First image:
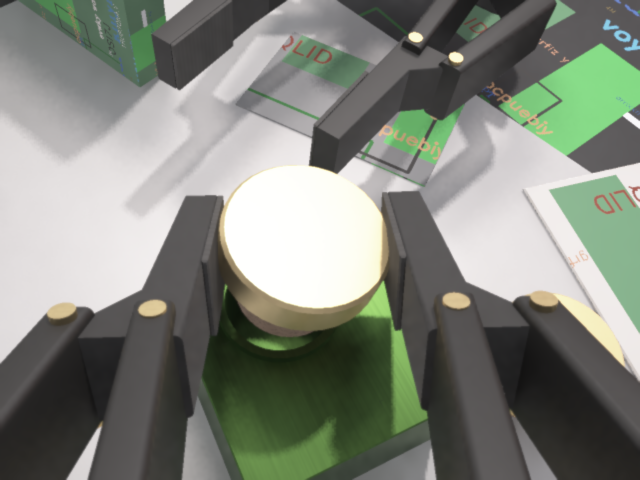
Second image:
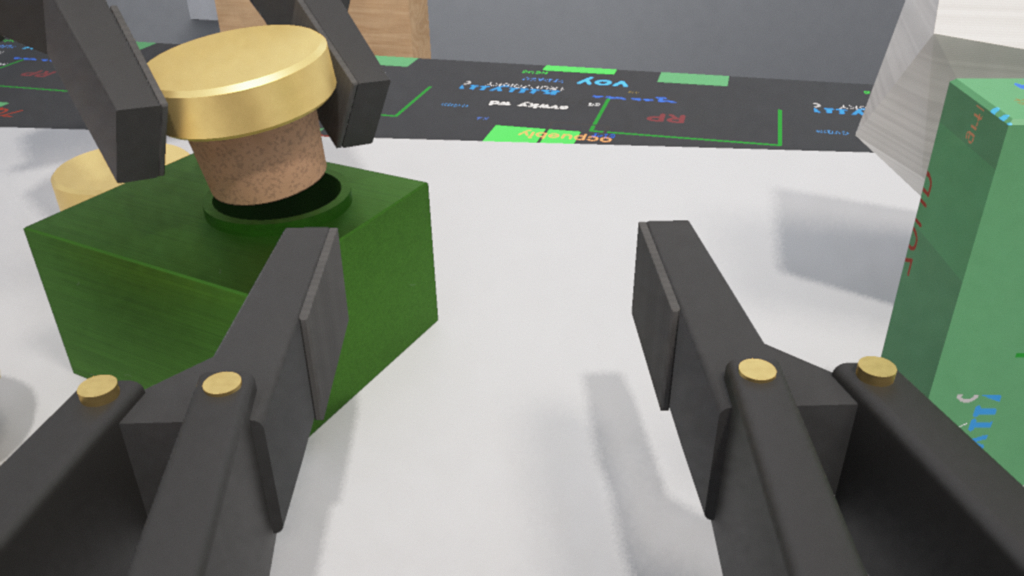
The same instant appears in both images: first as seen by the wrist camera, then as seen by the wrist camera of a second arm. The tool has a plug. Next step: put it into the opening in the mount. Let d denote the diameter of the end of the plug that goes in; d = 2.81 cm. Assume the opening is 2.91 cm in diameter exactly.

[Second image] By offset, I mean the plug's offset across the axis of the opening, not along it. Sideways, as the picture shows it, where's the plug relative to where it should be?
Too far left
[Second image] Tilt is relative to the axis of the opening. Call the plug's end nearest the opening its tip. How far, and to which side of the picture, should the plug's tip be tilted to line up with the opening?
7° to the left
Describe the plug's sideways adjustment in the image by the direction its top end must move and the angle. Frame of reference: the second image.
Right, 7°
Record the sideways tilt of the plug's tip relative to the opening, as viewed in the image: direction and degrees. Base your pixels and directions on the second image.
Right, 7°
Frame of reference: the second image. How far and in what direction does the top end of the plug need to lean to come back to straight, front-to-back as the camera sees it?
3° away from the camera
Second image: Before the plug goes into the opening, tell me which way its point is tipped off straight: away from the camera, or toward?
Away
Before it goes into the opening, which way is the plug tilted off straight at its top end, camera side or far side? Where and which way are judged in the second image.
Camera side
